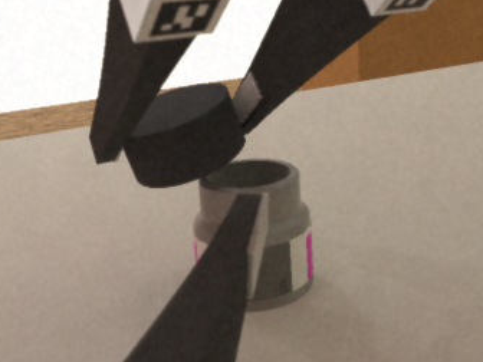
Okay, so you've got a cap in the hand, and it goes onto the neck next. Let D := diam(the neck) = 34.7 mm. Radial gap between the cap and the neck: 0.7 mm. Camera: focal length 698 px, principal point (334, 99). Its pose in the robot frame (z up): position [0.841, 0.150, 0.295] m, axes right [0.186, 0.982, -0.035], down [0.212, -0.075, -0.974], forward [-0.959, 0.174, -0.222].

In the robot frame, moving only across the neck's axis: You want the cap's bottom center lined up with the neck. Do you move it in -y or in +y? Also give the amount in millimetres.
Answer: +y, 19 mm
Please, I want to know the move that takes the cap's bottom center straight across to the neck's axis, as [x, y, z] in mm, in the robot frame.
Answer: [4.1, 19.0, 0.0]
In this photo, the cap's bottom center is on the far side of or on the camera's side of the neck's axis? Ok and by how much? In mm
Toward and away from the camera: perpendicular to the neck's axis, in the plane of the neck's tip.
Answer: Far side, 4 mm
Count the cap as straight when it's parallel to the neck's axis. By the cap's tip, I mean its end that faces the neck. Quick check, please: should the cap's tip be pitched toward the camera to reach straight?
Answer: Yes
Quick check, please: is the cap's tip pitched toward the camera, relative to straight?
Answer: No
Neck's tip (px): (249, 173)
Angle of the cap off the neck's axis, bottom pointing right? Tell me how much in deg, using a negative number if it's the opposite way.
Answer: 15
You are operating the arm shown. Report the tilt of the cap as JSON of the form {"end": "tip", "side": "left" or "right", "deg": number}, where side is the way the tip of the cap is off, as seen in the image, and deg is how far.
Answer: {"end": "tip", "side": "right", "deg": 15}
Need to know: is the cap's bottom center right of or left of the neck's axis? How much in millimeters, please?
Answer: Left, 19 mm
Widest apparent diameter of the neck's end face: 97 px
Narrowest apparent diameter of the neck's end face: 31 px
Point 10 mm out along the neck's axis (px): (247, 145)
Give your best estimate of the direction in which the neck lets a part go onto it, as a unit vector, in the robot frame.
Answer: [0.00, 0.00, -1.00]
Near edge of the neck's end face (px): (252, 189)
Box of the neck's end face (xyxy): [200, 158, 297, 190]
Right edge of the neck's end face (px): (297, 169)
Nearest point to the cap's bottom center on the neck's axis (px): (248, 156)
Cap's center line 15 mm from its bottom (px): (176, 118)
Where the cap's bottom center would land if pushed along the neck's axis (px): (193, 174)
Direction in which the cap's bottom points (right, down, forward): [0.27, 0.89, 0.37]
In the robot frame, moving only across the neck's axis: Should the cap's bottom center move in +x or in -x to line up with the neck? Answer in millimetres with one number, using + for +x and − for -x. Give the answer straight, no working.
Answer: 4
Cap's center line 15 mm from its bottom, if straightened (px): (187, 115)
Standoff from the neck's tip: 6 mm
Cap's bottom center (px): (191, 157)
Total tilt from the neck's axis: 17°
